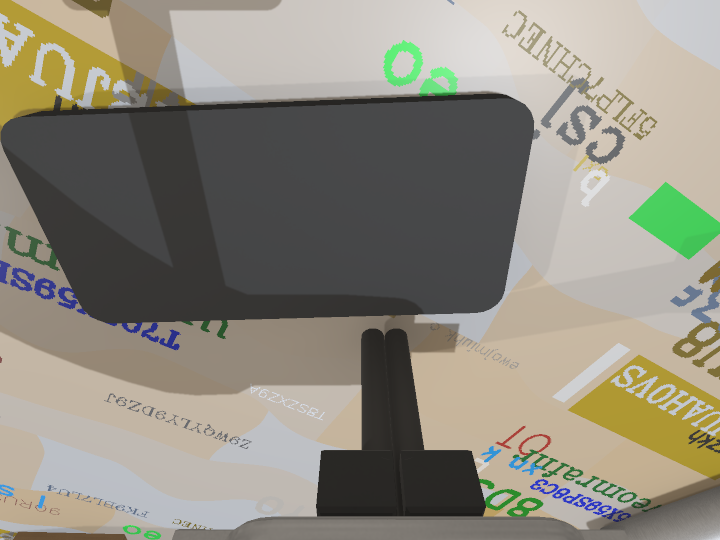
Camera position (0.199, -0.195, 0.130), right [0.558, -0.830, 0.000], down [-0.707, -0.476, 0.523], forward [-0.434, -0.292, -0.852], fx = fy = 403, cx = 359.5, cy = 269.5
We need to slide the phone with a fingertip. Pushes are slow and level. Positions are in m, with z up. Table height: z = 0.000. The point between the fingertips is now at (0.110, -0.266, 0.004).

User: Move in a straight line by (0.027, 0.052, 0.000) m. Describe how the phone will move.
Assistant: It slides, and turns counterclockwise by about 10° (seen from above).

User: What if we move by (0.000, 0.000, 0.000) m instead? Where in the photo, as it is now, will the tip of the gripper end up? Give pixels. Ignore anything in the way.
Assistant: (383, 345)
